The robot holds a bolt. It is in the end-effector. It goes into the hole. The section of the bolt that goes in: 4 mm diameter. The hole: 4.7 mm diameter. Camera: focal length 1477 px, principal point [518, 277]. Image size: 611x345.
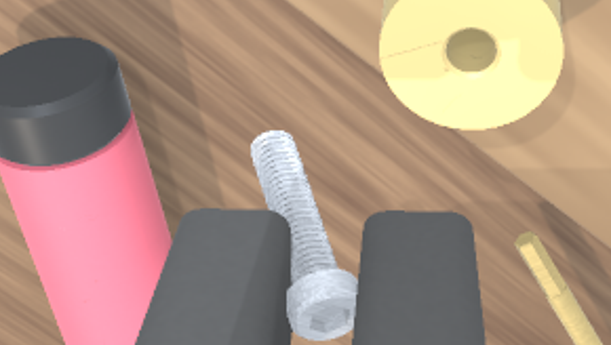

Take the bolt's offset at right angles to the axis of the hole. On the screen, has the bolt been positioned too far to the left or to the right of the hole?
It has been positioned too far to the left.
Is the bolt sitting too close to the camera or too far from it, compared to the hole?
Too far
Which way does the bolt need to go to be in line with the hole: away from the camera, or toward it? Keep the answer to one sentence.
It needs to go toward the camera.
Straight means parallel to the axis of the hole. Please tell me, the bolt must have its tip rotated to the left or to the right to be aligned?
To the right.
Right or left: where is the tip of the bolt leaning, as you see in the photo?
left
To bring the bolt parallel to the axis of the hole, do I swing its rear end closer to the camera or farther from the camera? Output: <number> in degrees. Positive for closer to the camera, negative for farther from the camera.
10
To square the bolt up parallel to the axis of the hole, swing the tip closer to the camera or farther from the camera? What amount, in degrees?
Farther, 10°
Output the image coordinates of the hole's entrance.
[471, 53]
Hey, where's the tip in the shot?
[271, 145]
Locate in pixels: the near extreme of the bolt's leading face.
[273, 128]
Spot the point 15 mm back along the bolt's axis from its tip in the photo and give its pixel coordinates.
[314, 274]
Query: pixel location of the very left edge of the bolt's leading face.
[249, 148]
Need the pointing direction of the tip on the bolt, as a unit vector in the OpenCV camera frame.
[-0.33, -0.75, 0.57]
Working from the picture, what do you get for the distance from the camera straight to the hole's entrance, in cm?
13.7 cm
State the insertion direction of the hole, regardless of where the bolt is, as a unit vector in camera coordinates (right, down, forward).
[-0.02, -0.64, 0.77]
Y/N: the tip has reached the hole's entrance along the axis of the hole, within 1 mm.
No
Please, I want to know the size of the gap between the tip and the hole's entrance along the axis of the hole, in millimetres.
10.5 mm
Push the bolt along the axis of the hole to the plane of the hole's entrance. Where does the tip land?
[284, 80]
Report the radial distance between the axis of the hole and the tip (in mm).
17.6 mm
